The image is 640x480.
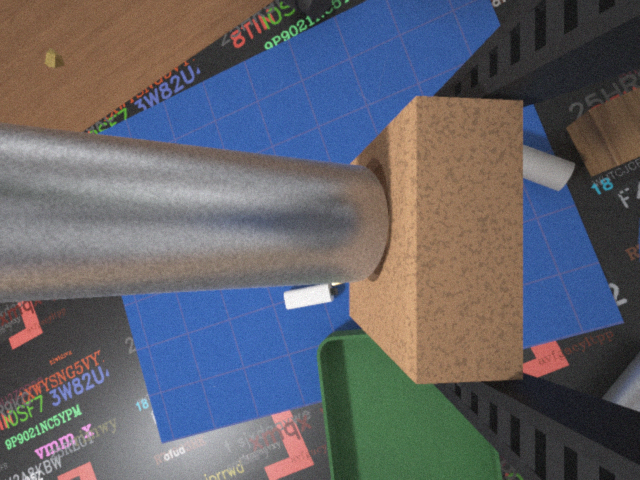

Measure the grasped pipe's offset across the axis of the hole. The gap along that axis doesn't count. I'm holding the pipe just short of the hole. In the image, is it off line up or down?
down
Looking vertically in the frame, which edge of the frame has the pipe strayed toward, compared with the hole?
The bottom edge
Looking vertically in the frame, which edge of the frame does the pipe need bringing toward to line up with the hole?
The top edge
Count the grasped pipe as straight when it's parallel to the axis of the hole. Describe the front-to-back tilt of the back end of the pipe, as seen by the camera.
Leaning toward the camera
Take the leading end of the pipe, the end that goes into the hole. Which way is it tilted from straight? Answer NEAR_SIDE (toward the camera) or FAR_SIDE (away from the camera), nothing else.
FAR_SIDE
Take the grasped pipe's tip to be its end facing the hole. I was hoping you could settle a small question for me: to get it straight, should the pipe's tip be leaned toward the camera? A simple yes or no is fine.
Yes
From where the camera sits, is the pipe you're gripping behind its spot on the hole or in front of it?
In front
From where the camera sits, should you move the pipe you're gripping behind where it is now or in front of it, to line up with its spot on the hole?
Behind
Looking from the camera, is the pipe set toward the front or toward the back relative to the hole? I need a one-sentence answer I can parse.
It is set toward the front.
